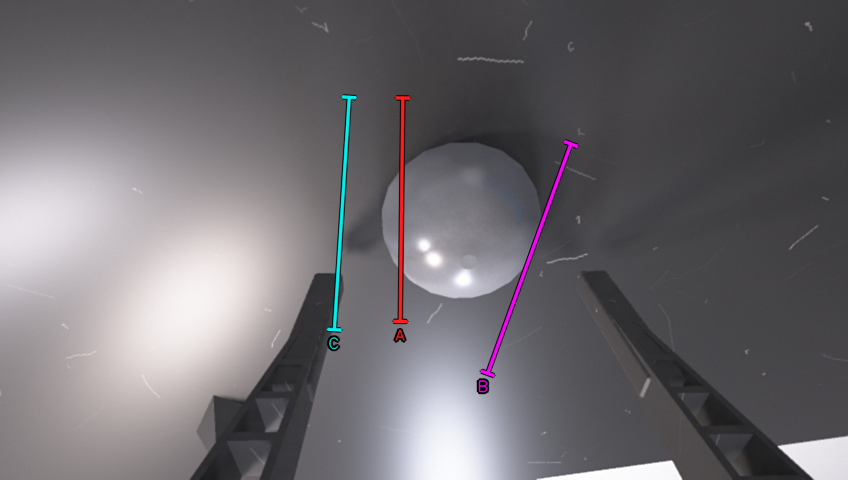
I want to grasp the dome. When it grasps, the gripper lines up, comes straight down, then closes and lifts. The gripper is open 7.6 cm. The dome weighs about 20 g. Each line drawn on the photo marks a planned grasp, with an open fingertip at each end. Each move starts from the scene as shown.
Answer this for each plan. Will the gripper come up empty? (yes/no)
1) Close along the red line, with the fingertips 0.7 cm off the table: yes
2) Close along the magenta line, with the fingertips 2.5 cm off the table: yes
